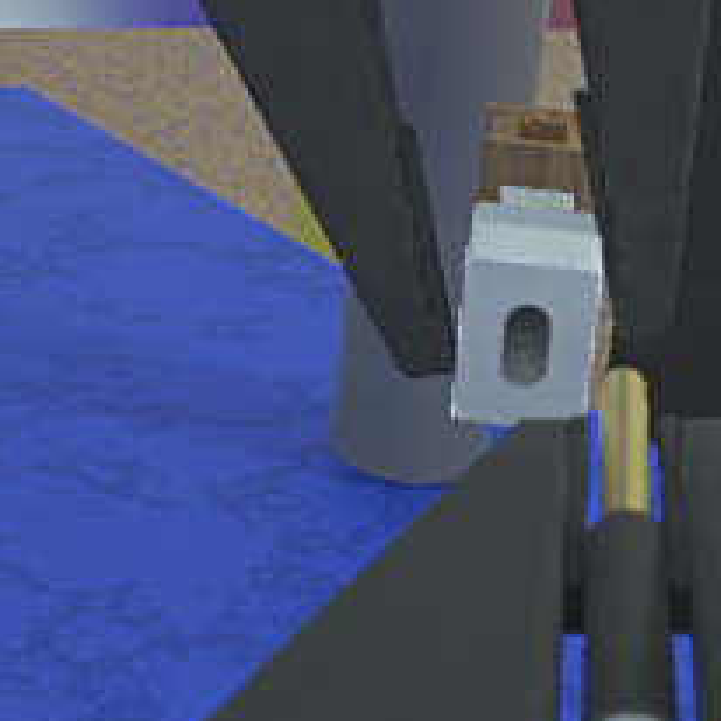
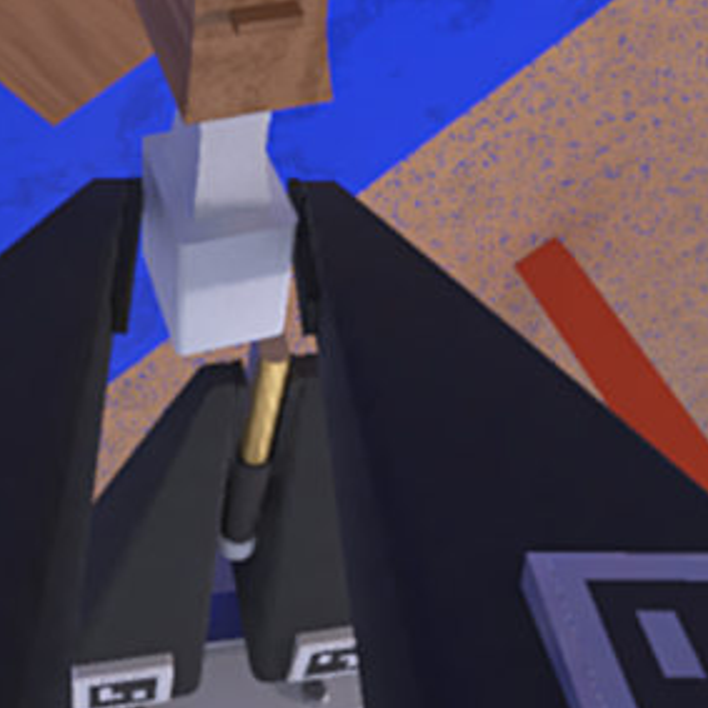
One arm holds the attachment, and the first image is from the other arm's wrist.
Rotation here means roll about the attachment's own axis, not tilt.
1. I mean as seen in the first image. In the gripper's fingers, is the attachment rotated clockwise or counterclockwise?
clockwise
